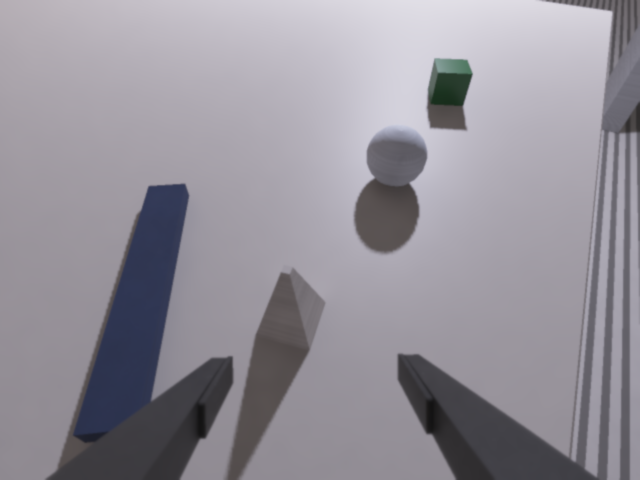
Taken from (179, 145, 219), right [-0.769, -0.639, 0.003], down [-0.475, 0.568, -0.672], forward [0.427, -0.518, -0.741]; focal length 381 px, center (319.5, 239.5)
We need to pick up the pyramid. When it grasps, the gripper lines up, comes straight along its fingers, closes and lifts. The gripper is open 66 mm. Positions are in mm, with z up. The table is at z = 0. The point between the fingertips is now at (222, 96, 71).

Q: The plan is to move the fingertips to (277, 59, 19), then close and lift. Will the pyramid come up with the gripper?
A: Yes.
